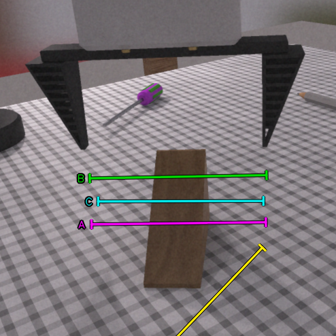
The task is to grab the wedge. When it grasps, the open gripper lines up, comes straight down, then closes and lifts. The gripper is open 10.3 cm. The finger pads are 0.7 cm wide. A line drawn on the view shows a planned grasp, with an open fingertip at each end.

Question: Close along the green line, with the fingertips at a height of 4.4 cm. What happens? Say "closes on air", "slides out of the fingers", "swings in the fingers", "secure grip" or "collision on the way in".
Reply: closes on air
